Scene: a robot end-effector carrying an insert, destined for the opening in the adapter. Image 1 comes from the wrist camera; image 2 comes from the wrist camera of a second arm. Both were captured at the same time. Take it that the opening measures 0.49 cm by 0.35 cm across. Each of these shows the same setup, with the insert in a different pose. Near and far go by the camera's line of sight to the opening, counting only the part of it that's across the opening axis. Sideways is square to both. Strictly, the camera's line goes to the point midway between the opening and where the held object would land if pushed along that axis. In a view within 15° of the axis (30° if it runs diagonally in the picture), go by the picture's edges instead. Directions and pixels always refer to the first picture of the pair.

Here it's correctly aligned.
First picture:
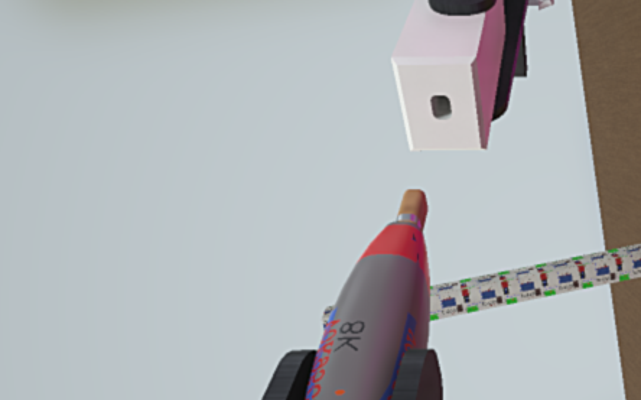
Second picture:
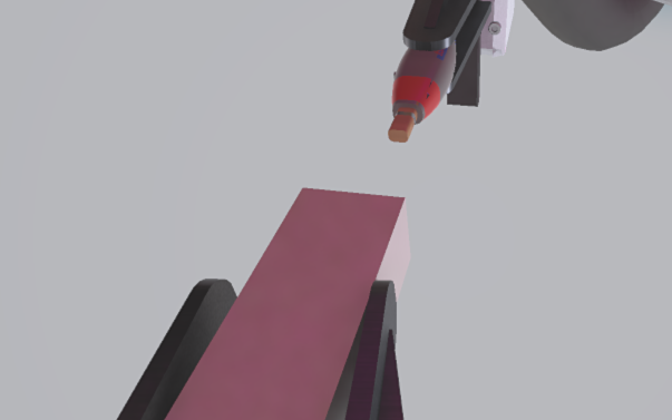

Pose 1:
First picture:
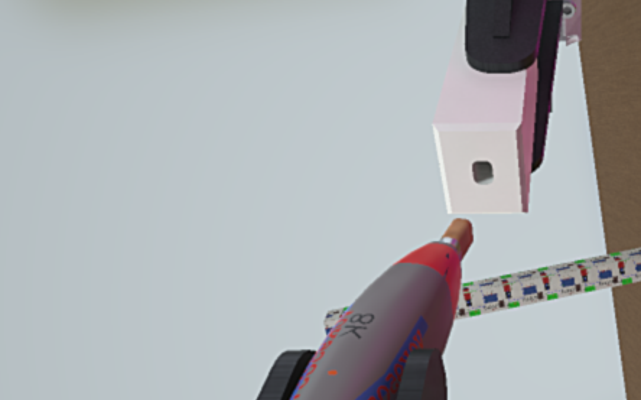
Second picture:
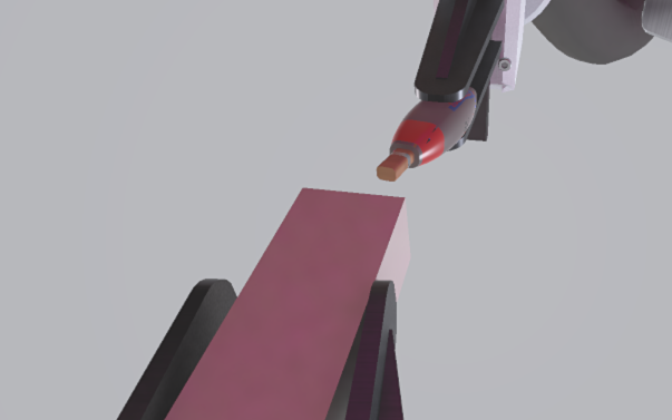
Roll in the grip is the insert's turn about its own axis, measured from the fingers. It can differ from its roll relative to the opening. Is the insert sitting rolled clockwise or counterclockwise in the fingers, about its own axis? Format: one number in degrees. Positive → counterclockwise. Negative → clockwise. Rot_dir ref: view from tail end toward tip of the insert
-1
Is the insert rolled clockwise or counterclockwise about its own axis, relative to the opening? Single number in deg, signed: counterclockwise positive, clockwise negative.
0
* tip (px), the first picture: [463, 231]
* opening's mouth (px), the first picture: [482, 172]
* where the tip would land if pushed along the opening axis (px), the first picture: [473, 171]

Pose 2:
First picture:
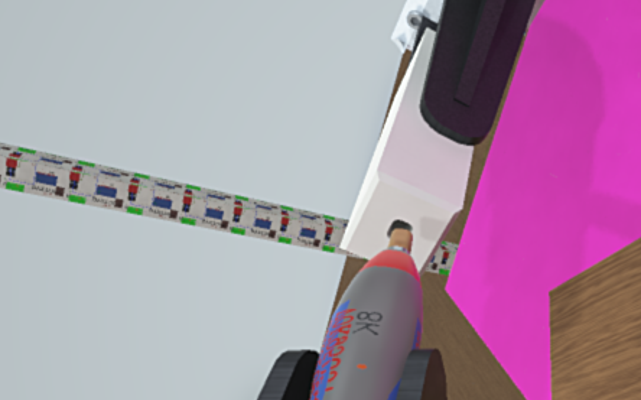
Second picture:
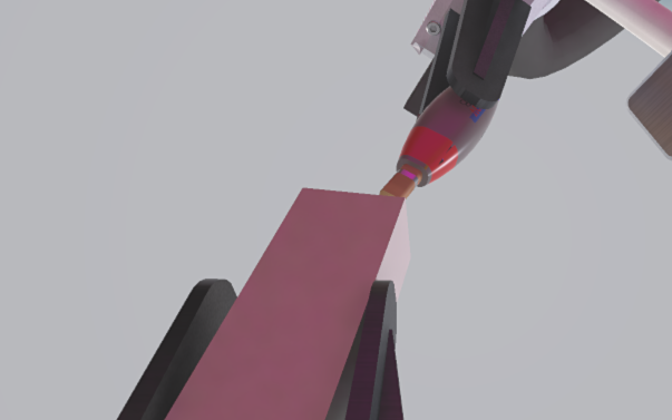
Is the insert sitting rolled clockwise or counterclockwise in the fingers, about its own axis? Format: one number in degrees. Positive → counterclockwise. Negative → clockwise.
-15
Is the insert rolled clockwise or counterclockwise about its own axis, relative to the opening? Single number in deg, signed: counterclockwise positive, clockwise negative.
16
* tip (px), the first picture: [401, 241]
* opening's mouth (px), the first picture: [399, 231]
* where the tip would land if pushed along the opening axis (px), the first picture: [408, 216]

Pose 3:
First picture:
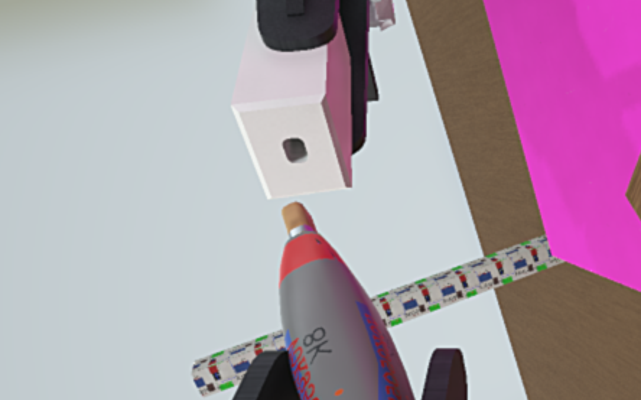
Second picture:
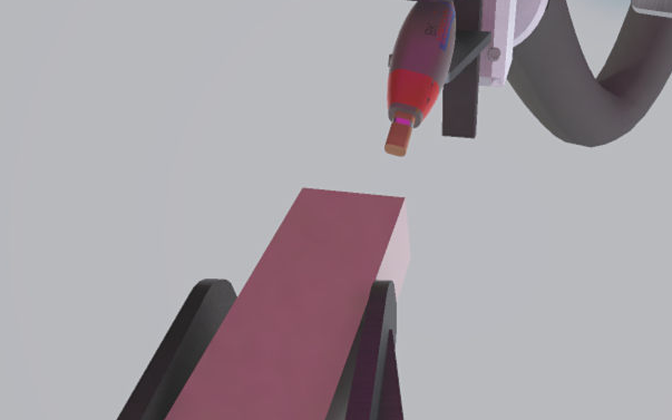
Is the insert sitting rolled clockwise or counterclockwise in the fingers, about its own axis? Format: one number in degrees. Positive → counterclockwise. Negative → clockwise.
14
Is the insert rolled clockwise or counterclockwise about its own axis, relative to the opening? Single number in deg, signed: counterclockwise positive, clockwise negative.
15
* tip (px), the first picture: [296, 214]
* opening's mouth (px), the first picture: [295, 150]
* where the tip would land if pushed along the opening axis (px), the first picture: [302, 142]

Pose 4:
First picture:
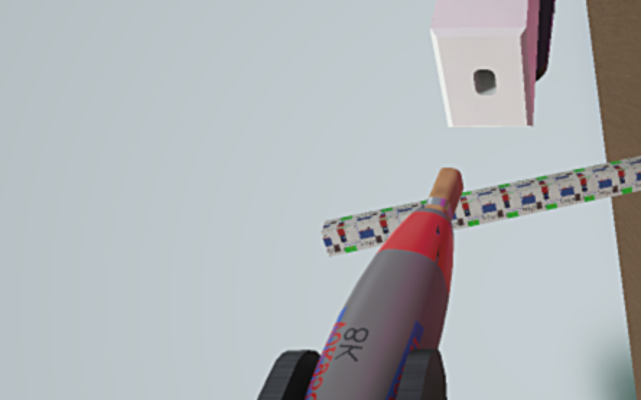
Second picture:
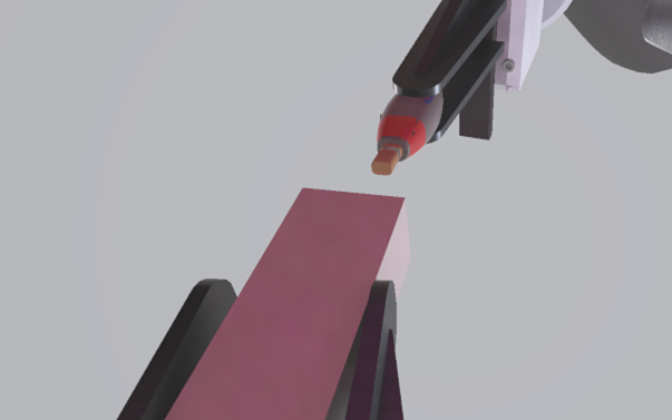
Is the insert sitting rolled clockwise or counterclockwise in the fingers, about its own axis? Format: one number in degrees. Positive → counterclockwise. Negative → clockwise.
0
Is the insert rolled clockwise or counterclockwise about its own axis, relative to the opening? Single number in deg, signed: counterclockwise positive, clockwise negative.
0
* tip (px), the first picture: [452, 179]
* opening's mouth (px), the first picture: [485, 82]
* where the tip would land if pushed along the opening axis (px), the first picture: [465, 93]
